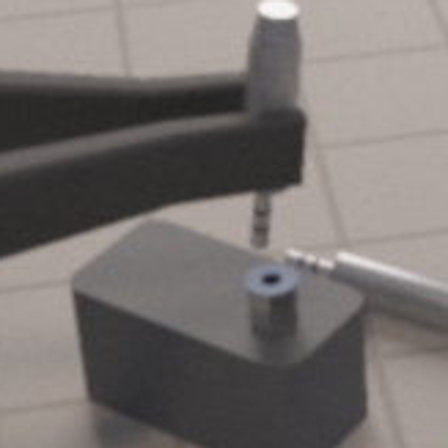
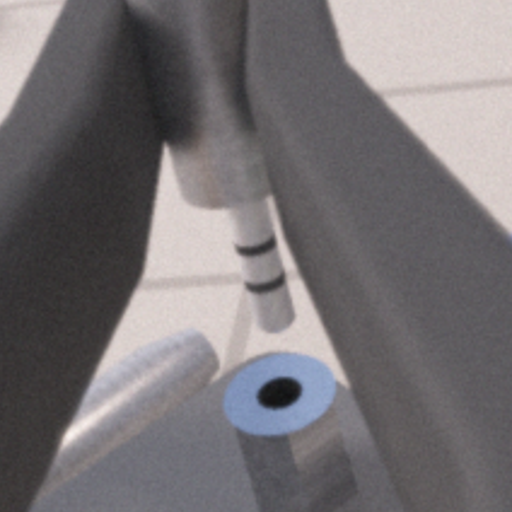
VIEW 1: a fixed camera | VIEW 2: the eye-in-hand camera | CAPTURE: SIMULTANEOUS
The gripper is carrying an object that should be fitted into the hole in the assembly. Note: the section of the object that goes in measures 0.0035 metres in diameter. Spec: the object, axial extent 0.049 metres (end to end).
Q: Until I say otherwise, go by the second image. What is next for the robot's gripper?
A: Tilt the object's rear end 8 deg nearer to the camera, pivoting on its bottom. Move the object 1 mm to the left and 2 mm further from the camera. Then push it straight in.

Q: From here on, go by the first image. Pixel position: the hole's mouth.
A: (271, 279)

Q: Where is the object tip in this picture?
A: (259, 246)

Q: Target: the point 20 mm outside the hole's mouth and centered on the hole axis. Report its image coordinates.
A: (264, 192)

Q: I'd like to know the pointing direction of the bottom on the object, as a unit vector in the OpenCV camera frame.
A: [-0.12, 0.88, 0.46]

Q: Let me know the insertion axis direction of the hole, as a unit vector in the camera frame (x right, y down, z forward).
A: [0.01, 0.85, 0.52]

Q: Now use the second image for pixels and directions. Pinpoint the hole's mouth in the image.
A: (279, 393)

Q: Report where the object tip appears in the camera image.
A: (277, 325)

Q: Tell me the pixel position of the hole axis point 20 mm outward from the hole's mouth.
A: (229, 212)

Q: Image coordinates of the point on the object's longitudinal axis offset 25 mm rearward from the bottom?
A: (207, 56)

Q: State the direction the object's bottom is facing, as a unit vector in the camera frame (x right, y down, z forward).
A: [0.22, 0.92, 0.33]

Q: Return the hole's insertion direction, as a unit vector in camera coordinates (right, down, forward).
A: [0.21, 0.86, 0.47]

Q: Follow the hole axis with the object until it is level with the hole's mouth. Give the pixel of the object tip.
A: (299, 408)

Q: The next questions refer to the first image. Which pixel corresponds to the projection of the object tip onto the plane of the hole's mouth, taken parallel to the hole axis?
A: (262, 287)

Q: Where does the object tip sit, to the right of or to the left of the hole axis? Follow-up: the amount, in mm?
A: Left, 2 mm

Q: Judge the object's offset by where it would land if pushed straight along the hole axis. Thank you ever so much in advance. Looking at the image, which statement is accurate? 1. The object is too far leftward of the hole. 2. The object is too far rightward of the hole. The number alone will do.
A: 1

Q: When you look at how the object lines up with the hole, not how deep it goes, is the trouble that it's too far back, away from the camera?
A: No
